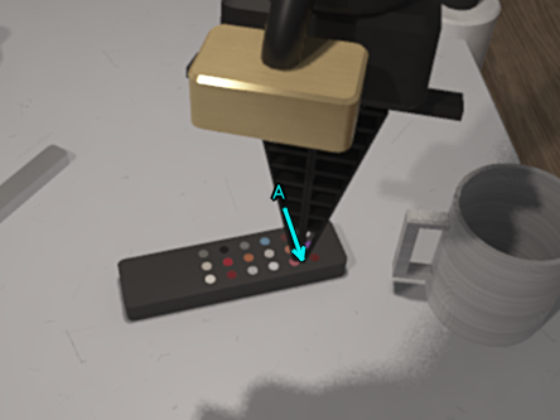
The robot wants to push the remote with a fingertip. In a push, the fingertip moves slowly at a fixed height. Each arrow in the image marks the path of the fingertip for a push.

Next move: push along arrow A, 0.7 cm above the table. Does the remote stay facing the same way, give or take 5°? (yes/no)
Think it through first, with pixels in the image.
The push goes from [285, 209] to [301, 258].
In the image, it goes mostly down.
The center of mass is at [233, 268].
The push's line passes right of the center of mass.
Pushing down, right of the center of mass, turns it clockwise.
Answer: no
